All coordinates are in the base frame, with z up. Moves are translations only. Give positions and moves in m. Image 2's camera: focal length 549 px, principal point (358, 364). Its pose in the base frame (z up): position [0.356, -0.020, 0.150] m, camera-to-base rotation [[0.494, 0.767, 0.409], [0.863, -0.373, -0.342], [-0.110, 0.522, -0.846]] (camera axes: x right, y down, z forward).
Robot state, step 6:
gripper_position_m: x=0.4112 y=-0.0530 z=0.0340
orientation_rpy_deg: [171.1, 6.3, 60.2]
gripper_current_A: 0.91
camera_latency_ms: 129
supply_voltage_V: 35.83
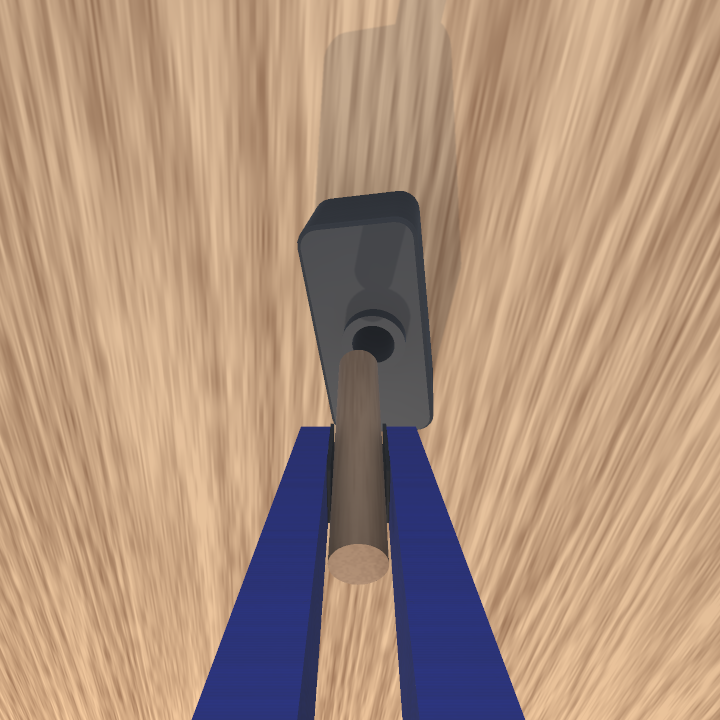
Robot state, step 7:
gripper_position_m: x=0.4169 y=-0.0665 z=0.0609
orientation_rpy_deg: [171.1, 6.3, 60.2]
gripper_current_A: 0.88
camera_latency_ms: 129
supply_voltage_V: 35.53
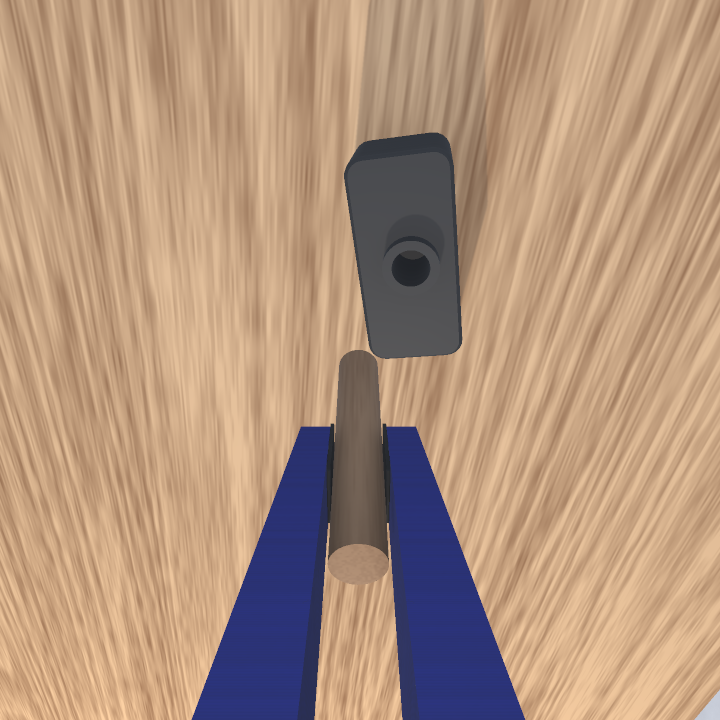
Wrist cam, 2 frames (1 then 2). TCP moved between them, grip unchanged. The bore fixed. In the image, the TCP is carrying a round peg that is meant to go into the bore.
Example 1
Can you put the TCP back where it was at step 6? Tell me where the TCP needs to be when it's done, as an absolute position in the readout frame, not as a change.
x=0.4112 y=-0.0530 z=0.0340
